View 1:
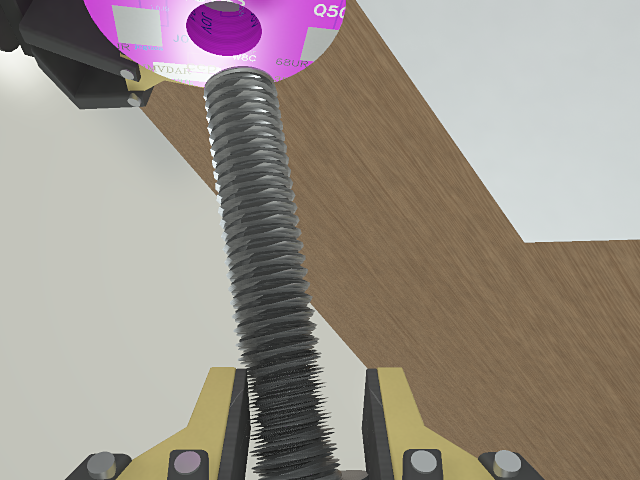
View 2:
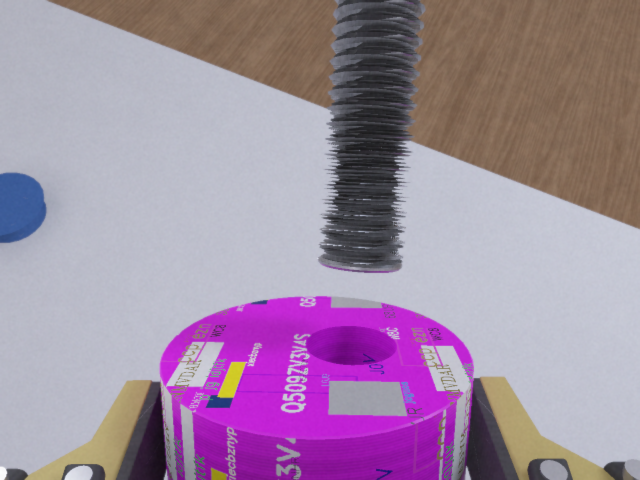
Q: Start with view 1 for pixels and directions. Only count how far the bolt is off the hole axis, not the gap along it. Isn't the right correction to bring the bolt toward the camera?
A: Yes
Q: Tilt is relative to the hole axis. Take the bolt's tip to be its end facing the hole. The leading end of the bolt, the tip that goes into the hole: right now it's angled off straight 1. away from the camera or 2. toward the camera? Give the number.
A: 2
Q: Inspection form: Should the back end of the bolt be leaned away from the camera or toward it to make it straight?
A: The back end should be leaned 4° toward the camera.
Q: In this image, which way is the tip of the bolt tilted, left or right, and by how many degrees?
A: Left, 7 degrees
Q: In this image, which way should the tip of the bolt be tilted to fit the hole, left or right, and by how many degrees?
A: Right, 7 degrees
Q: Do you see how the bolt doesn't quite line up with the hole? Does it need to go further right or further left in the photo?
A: It needs to go further left.
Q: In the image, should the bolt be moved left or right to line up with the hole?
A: Left
